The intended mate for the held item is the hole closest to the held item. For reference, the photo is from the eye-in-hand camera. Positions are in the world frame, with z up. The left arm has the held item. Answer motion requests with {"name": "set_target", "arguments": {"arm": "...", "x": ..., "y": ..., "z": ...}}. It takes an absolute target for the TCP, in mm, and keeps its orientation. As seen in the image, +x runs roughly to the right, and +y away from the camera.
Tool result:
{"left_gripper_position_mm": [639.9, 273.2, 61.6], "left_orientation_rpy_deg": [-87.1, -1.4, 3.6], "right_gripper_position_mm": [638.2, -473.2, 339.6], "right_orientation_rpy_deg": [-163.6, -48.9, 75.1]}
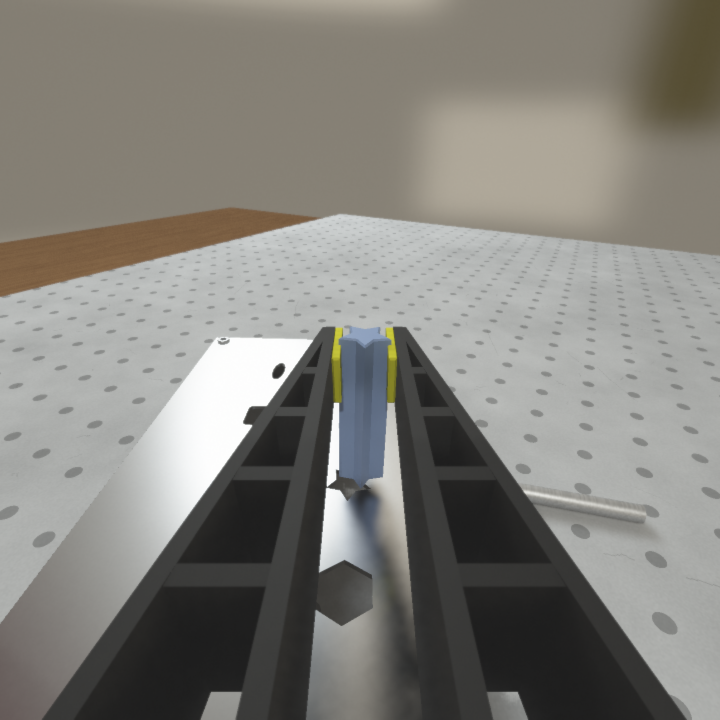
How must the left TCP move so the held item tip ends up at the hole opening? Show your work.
Now at [639.9, 273.2, 61.6]
Move by [-3.7, -0.8, -3.5]
x: 639.9 - 3.7 = 636.2
y: 273.2 - 0.8 = 272.4
z: 61.6 - 3.5 = 58.1
Final answer: {"name": "set_target", "arguments": {"arm": "left", "x": 636.2, "y": 272.4, "z": 58.1}}
